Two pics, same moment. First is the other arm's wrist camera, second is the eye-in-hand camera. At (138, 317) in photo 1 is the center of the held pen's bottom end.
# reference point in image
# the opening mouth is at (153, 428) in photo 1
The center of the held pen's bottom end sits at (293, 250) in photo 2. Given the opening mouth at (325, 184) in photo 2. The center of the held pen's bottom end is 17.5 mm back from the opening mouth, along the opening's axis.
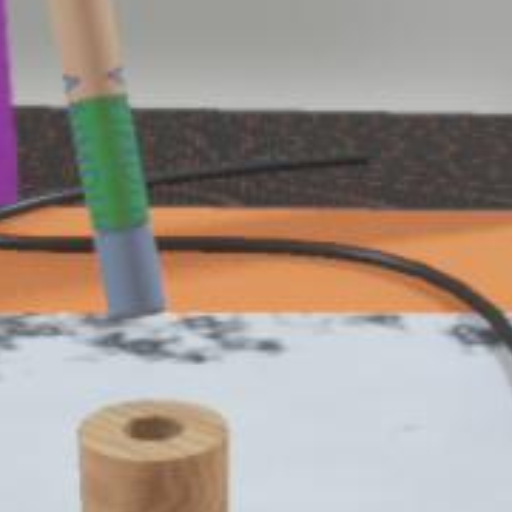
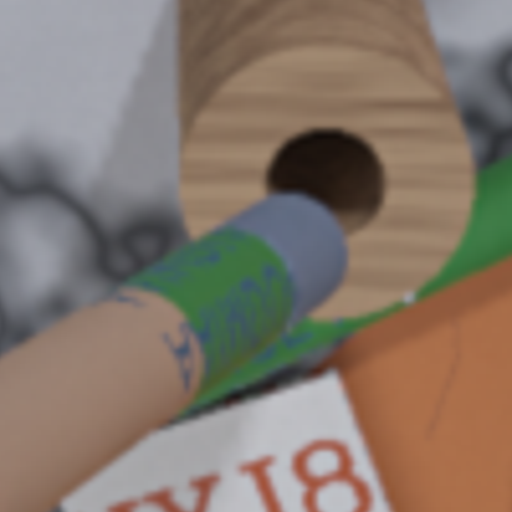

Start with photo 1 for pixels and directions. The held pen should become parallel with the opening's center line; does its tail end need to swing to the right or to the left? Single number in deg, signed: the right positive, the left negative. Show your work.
Leading end at (138, 317)
30 mm back along its center line: (102, 124)
If it were straight, that would be at (132, 126)
The difference has a component of 31.2 px to the left
At about 6.79 px/mm, that's 31.2 / 6.79 = 4.6 mm
Its tail end leans asin(4.6 / 30) = 9° that way, so its leading end points to the right
Answer: +9

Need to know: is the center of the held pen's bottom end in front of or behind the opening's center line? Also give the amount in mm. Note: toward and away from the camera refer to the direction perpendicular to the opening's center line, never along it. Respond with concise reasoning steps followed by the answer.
Photo 1: leading end at (138, 317), opening at (153, 428)
Photo 2: leading end at (293, 250), opening at (325, 184)
Let g be the gap along the axis, d the offset away from photo 1's camera, and s the offset to the right in photo 1
s ≈ -1.8 mm
In photo 1 it looks 17.2 mm out along the axis: 0.91 g + 0.41 d = 17.2
In photo 2 it looks 4.6 mm out along the axis: 0.34 g - 0.77 d - 0.54 s = 4.6
Solving: g = 17.5 mm, d = 3.0 mm
Answer: 3.0 mm behind

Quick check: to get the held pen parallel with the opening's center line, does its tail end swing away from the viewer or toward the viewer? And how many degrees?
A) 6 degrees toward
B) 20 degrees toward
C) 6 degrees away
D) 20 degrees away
B
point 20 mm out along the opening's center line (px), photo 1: (150, 308)
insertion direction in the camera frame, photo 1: [-0.04, 0.91, 0.40]
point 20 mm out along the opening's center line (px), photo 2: (340, 273)
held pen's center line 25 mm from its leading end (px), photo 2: (180, 326)
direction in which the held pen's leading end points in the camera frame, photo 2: [0.46, -0.13, 0.88]
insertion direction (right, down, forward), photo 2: [0.12, -0.27, 0.95]
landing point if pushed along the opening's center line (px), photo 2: (283, 173)
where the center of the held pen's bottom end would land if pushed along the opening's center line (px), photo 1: (141, 421)
